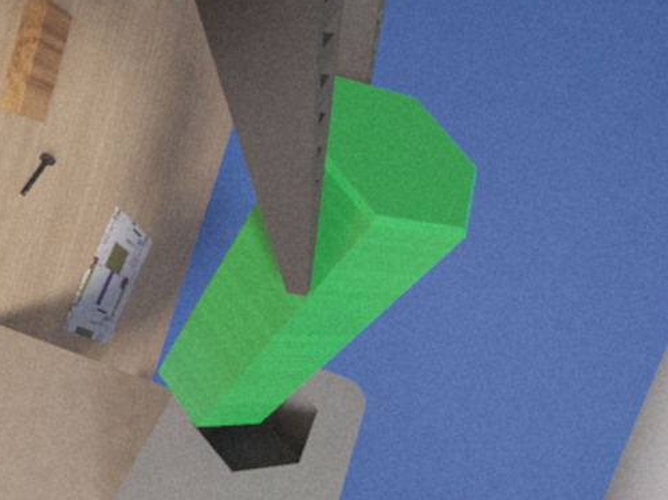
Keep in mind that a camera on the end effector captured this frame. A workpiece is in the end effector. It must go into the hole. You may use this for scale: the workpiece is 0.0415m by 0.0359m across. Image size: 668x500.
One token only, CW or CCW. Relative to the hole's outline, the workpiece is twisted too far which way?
CCW
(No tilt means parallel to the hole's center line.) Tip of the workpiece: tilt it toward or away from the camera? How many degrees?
Toward, 9°
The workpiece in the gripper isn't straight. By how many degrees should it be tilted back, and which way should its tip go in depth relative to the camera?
9°, tip toward the camera
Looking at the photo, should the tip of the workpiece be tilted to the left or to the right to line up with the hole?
To the right.
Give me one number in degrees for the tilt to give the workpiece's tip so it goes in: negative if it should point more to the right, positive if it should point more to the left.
-16°
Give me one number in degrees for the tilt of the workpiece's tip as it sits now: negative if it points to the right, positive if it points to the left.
+16°
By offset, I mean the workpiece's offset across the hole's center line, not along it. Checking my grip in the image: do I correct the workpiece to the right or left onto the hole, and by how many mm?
Right, 14.6 mm
